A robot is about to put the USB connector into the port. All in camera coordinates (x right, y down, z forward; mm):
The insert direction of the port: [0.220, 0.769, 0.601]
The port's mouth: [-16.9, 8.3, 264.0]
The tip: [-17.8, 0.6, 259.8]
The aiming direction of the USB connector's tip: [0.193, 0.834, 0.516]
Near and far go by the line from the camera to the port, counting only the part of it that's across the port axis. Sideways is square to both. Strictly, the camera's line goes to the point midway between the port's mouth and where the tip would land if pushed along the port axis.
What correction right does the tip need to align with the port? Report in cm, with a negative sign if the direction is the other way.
-0.13

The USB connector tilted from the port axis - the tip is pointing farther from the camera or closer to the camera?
closer

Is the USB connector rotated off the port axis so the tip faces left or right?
left

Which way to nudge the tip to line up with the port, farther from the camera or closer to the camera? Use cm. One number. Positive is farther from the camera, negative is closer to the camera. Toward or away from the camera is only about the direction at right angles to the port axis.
-0.11
